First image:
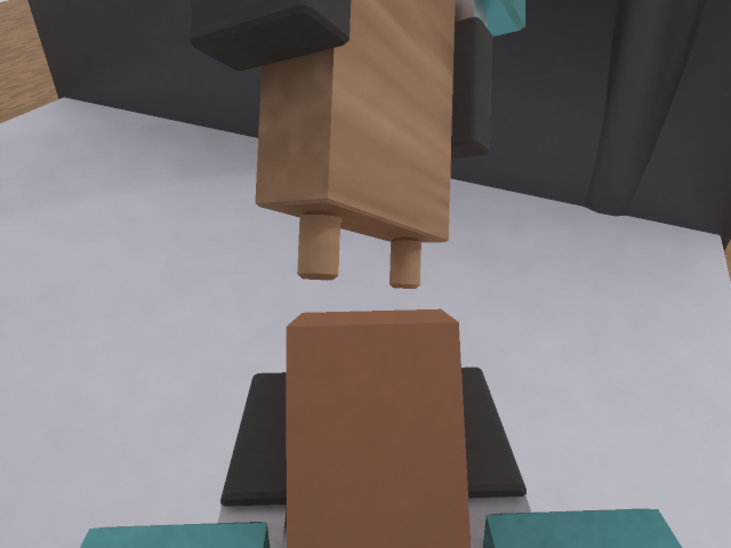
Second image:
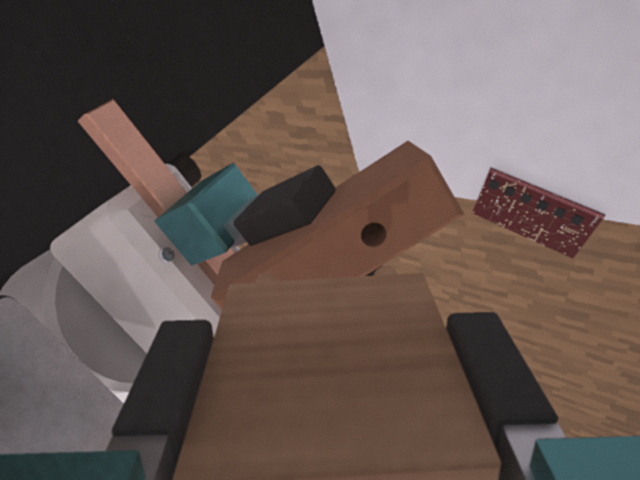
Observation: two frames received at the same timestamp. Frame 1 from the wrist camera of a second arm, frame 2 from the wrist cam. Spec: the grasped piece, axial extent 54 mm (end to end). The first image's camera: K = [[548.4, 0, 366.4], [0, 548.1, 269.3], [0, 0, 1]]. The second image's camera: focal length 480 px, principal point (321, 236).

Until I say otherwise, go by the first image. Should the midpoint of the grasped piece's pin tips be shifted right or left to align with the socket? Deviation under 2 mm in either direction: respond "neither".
neither
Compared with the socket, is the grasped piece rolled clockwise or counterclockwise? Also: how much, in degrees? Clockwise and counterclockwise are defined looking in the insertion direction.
Clockwise, 29°
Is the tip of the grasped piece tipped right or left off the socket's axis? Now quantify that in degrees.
Left, 4°
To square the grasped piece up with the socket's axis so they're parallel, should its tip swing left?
No
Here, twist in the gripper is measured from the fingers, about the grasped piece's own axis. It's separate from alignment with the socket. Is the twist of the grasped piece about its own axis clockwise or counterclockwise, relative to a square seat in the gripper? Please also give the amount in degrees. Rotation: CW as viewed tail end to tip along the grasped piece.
Counterclockwise, 2°
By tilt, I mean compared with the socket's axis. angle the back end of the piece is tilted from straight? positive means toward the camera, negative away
+5°
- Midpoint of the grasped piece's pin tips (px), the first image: (367, 284)
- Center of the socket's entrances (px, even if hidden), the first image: (366, 325)
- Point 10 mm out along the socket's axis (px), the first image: (364, 259)
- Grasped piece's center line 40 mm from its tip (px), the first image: (376, 24)
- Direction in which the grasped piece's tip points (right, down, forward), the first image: [-0.04, 1.00, -0.06]
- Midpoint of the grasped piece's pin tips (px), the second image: (326, 278)
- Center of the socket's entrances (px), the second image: (326, 264)
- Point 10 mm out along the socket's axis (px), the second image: (329, 282)
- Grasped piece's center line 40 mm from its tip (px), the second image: (333, 414)
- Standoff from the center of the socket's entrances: 6.1 mm
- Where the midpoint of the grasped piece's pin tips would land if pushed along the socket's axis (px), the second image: (324, 267)
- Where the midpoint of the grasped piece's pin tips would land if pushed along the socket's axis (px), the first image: (368, 325)
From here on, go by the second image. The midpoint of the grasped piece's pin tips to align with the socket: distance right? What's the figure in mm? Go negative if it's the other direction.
0.5
